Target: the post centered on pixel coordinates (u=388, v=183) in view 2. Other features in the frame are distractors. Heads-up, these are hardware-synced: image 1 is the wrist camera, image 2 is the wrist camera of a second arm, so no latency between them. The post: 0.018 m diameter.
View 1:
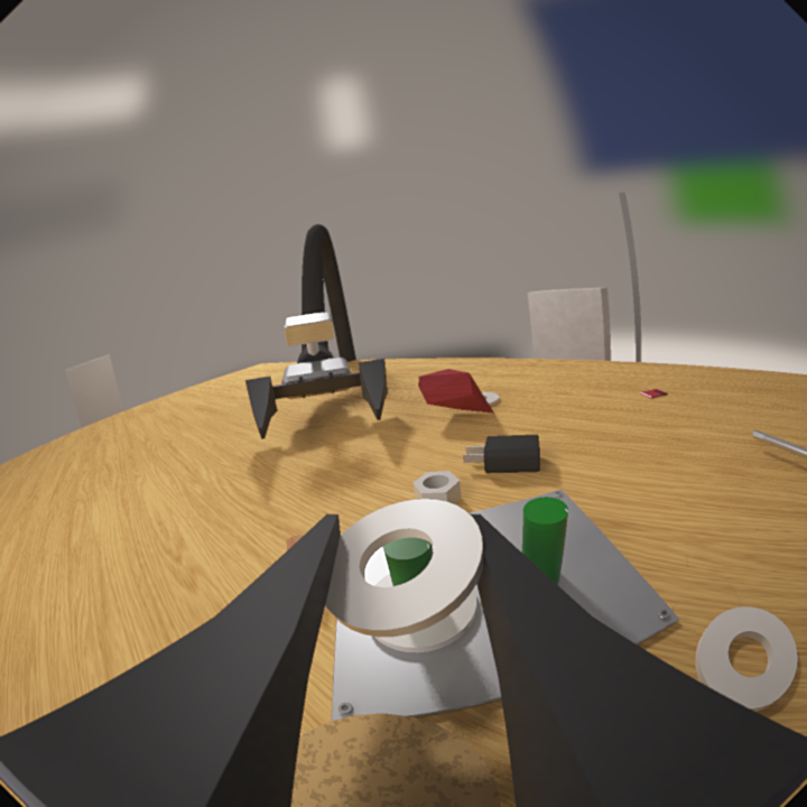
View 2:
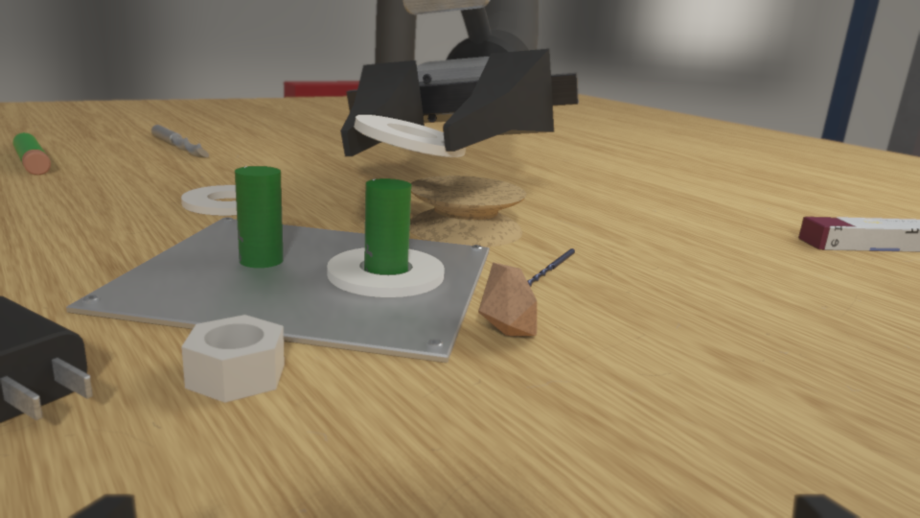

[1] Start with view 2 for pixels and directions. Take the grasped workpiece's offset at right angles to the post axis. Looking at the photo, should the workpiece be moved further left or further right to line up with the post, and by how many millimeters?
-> Further left, 8.1 mm

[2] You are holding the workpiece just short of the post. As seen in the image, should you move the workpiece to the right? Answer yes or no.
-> No

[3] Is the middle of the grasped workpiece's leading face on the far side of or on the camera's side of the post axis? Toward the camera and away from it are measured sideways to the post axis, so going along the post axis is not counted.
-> Far side

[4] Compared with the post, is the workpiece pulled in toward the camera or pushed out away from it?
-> Pushed out

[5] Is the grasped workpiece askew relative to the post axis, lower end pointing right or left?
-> Left

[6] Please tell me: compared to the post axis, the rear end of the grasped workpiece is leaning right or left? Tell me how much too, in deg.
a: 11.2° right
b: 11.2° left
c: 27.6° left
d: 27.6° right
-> a

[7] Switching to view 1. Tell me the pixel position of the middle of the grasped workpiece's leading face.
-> (400, 564)

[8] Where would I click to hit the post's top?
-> (406, 542)

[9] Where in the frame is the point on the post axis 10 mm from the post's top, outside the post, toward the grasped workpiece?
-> (402, 521)

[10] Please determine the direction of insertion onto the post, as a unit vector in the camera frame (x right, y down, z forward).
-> [0.16, 0.94, 0.29]

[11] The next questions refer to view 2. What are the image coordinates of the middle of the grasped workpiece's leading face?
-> (409, 140)

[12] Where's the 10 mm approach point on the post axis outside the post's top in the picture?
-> (389, 158)

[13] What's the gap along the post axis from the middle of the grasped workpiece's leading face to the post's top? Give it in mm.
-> 13.2 mm

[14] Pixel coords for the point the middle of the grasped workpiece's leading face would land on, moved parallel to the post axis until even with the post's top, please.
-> (408, 171)

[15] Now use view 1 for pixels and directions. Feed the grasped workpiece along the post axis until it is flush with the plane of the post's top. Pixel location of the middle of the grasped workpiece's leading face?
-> (407, 594)

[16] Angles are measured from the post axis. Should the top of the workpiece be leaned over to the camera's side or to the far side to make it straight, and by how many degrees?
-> To the far side, 3.3 degrees.

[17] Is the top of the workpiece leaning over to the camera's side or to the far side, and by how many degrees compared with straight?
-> To the camera's side, 3.3 degrees.
